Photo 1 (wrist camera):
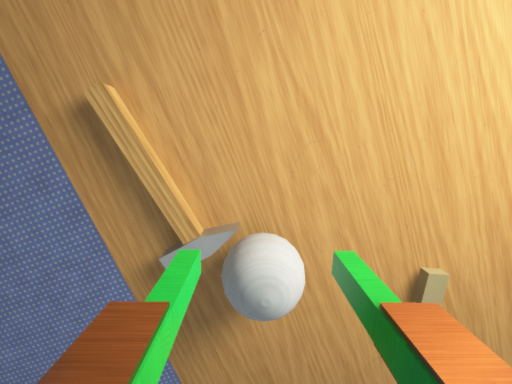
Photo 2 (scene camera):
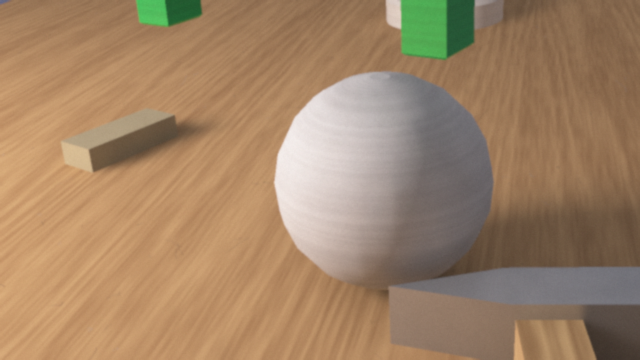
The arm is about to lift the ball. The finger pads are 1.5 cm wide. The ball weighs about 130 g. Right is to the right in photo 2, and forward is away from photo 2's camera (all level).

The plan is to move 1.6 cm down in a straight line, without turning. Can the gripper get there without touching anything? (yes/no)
yes
